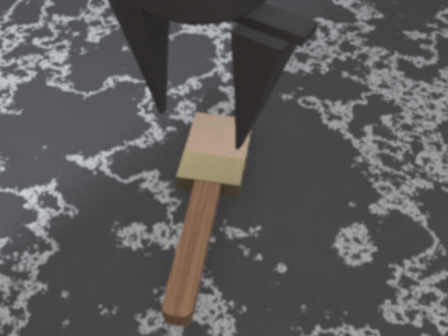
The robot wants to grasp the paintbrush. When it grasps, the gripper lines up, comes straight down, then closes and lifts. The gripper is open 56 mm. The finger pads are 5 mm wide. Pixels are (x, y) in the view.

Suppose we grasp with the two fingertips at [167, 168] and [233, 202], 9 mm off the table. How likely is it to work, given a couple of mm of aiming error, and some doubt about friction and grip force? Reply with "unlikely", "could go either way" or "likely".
could go either way
